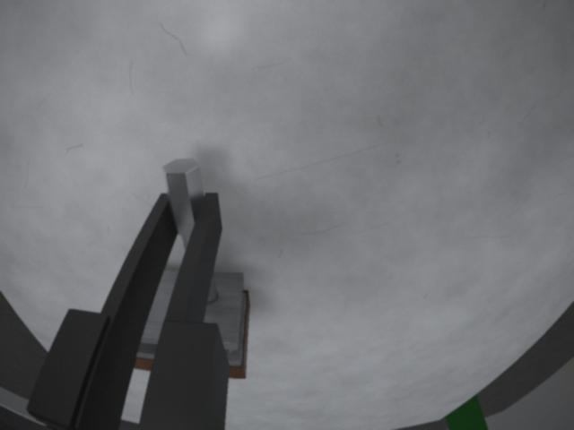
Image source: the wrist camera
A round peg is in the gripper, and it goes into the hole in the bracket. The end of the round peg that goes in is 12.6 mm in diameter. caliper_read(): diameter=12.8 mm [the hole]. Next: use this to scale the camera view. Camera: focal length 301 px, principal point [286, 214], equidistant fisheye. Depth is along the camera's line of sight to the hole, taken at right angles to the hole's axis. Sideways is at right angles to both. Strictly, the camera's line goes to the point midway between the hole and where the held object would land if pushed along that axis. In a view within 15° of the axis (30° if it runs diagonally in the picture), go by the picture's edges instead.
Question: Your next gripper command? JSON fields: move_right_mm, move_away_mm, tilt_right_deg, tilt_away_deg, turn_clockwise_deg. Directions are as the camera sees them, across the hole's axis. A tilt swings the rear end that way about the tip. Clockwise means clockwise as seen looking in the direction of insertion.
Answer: {"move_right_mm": 0.0, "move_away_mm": 0.1, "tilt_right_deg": 0, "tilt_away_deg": 0, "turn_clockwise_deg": 0}
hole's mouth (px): [207, 295]
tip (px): [206, 293]
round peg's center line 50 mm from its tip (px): [191, 227]
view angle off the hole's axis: 41°
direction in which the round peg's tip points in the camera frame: [-0.02, 0.82, 0.58]
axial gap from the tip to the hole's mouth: 2.5 mm
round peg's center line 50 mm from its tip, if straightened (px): [191, 227]
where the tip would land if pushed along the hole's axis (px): [207, 295]
